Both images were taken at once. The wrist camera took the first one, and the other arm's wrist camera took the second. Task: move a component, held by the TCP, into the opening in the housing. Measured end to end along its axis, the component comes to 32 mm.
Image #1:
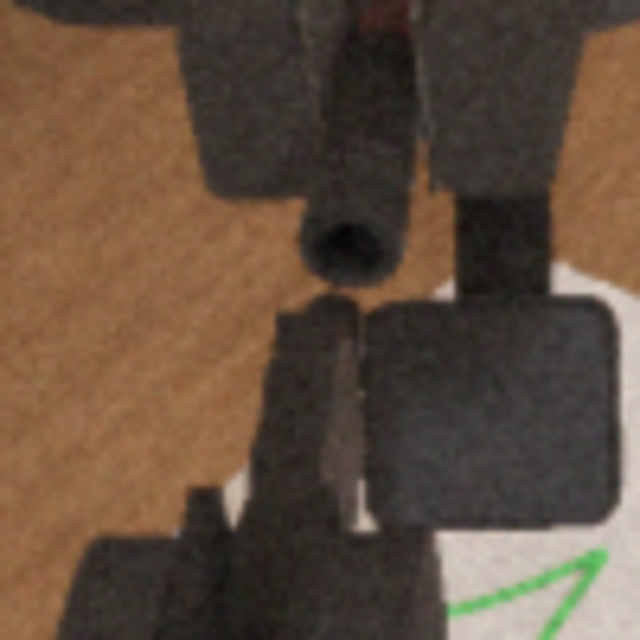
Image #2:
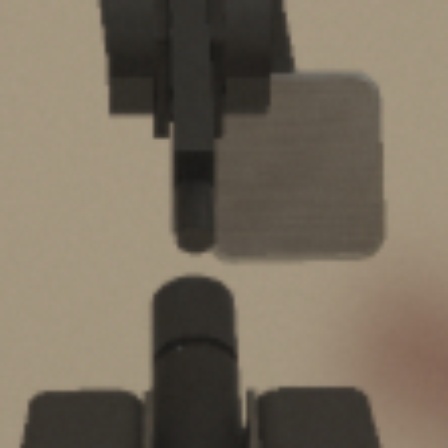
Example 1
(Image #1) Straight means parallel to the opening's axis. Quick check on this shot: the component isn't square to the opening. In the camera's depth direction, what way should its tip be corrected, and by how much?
Away from the camera, 3°
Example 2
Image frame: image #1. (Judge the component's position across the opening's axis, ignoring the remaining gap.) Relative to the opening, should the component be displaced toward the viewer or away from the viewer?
Away from the viewer
